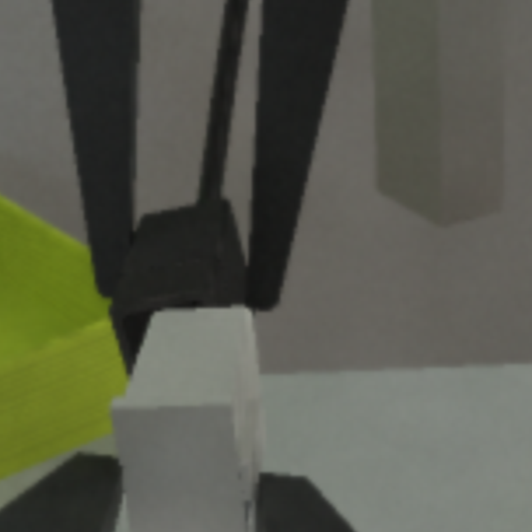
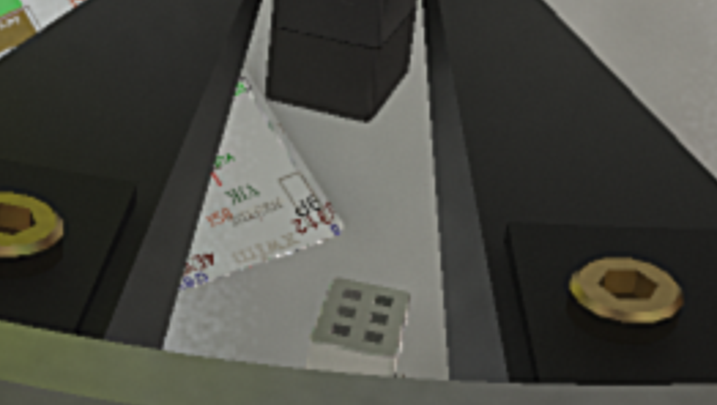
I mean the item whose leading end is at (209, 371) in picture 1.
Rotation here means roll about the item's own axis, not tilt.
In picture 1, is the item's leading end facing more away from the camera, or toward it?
Away

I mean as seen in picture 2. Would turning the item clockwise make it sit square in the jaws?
No

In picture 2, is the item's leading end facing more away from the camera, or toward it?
Toward

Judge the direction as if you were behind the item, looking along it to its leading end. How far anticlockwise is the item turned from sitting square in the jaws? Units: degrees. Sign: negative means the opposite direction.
12

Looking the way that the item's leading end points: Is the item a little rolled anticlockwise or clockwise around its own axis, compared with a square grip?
Anticlockwise
